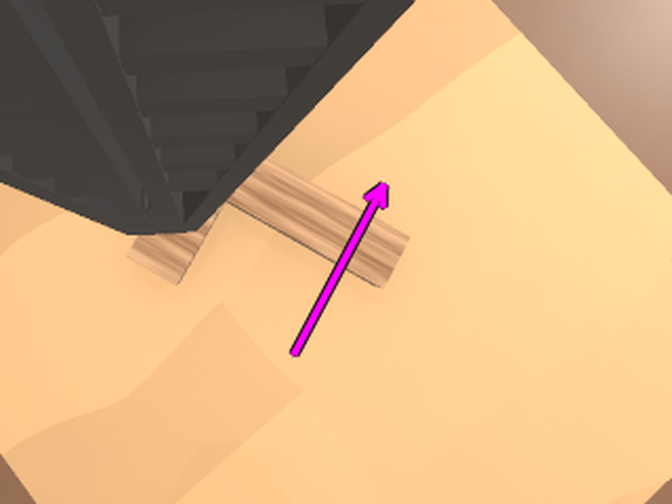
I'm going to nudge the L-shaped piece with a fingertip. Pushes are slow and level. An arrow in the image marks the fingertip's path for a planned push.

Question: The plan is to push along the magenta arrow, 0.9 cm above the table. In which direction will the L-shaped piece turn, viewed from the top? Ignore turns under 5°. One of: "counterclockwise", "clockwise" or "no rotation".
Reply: counterclockwise
